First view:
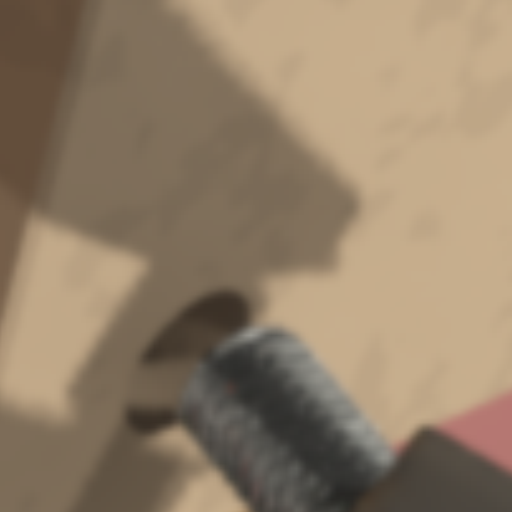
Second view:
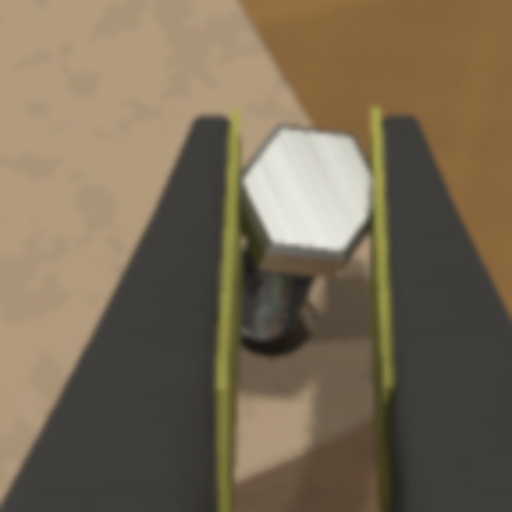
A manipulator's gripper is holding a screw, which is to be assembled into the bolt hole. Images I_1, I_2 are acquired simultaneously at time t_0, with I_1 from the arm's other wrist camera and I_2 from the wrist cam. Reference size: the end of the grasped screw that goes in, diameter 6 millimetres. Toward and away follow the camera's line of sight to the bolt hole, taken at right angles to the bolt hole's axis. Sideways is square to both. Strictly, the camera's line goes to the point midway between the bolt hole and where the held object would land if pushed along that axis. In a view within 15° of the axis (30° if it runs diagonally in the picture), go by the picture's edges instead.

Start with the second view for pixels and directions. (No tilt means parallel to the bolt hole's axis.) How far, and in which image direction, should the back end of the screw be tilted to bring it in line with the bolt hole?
6.7° to the left

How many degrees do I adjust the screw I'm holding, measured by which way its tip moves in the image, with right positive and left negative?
6.7°

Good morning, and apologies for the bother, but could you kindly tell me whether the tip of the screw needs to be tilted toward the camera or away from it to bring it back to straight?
Toward
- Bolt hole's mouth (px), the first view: (188, 362)
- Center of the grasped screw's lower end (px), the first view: (240, 380)
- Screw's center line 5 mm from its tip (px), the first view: (305, 460)
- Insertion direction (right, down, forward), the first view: [-0.71, -0.55, 0.43]
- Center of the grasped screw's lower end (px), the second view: (261, 303)
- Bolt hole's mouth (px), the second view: (271, 318)
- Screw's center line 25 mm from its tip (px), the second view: (307, 199)
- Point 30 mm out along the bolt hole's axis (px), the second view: (279, 111)
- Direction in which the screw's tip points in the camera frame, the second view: [-0.14, 0.30, 0.94]
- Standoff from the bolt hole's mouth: 0.0024 m
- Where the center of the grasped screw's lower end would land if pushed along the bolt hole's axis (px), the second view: (261, 318)
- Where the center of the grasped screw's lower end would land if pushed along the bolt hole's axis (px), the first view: (198, 345)

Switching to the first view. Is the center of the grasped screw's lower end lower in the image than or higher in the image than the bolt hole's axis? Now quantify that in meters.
Higher, 0.0008 m

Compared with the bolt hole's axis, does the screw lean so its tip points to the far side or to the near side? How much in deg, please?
Far side, 9.8°
